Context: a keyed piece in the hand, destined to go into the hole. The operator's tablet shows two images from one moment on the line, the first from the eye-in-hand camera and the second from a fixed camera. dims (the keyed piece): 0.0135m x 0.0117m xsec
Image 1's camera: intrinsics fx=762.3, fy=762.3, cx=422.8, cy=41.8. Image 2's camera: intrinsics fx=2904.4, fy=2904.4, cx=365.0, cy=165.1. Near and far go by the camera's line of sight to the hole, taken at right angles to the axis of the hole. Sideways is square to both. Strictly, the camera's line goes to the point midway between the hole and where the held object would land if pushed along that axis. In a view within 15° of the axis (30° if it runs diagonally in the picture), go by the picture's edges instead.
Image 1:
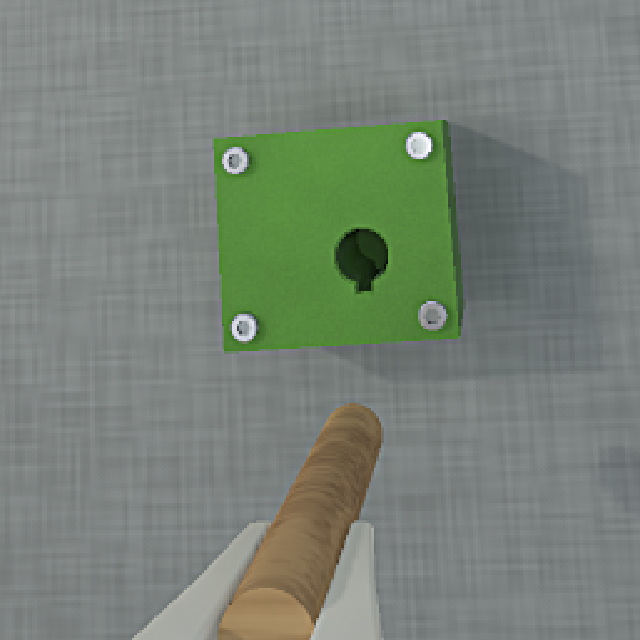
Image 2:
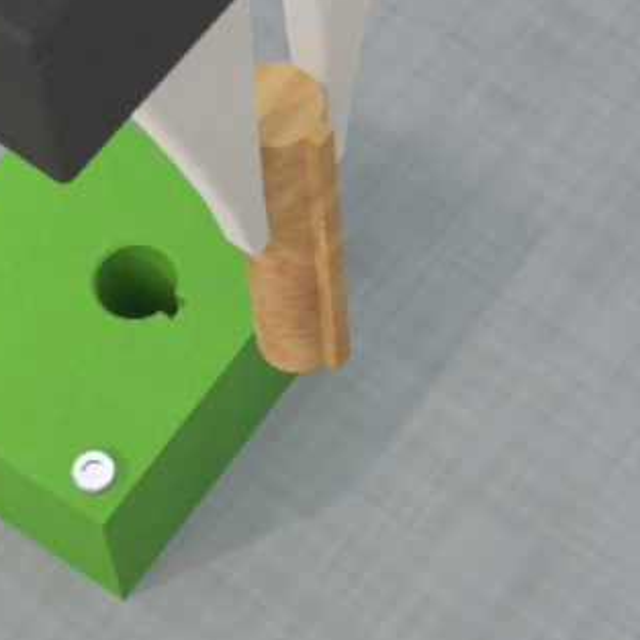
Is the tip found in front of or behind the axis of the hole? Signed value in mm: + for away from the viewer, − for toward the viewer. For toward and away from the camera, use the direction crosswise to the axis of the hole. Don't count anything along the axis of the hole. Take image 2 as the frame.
-22.2
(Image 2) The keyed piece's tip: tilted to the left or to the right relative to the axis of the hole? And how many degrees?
0 degrees
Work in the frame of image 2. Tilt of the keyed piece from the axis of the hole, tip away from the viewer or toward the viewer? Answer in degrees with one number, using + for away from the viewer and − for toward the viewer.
-1
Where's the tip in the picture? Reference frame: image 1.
(353, 434)
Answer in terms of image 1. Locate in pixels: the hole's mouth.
(362, 256)
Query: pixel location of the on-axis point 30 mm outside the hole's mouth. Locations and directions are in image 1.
(335, 283)
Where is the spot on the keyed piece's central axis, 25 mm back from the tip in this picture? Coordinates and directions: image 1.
(328, 494)
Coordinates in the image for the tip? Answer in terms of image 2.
(298, 333)
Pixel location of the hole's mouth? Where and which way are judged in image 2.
(135, 280)
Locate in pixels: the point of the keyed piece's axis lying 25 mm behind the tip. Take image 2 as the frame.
(289, 248)
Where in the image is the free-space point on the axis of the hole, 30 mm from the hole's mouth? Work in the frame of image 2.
(114, 183)
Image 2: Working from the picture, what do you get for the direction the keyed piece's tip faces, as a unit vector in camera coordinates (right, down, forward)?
[0.03, 0.49, 0.87]
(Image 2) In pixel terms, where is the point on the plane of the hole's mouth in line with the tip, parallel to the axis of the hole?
(305, 392)
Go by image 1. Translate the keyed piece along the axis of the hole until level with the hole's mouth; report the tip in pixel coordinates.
(369, 399)
